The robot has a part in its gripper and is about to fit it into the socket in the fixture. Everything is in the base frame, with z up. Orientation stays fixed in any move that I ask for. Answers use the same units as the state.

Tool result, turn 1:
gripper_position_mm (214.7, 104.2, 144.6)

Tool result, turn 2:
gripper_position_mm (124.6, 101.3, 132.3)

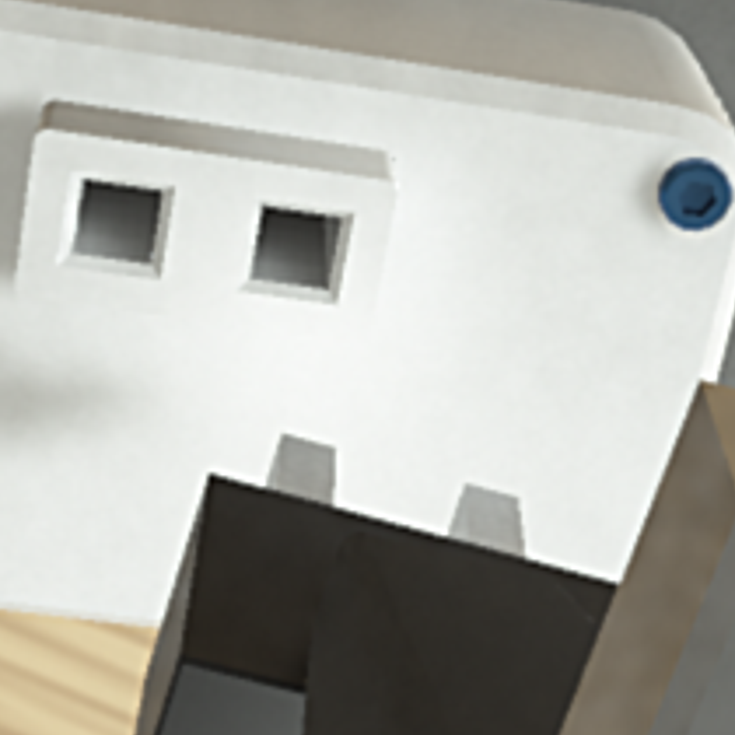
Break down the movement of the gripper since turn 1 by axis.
(-90.1, -2.9, -12.3)

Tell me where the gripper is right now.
(124.6, 101.3, 132.3)
